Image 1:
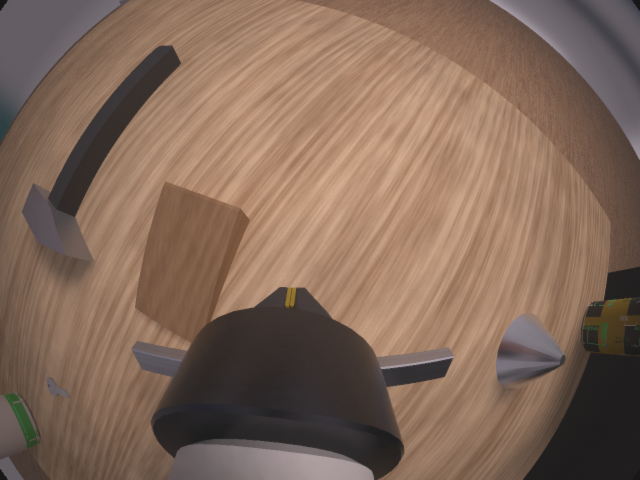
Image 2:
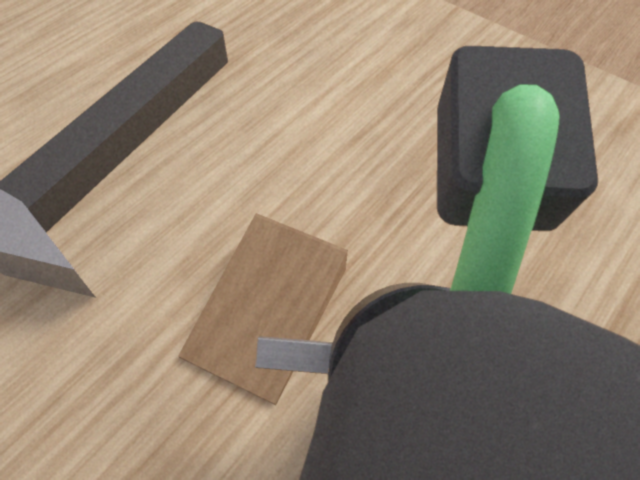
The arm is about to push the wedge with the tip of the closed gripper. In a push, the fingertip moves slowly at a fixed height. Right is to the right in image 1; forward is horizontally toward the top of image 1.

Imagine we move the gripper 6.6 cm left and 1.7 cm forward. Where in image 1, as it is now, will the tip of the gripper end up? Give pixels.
[179, 264]

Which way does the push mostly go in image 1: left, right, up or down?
left

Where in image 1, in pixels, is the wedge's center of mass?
[187, 249]

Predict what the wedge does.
It slides, and turns clockwise by about 20° (seen from above).

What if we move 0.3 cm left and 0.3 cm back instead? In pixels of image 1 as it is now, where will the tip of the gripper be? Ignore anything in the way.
[287, 306]

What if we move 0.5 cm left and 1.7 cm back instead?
[283, 332]

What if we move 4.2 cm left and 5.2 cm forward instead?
[222, 204]

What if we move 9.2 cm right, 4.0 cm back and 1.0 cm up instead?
[463, 364]

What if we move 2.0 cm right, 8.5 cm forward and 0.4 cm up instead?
[330, 149]
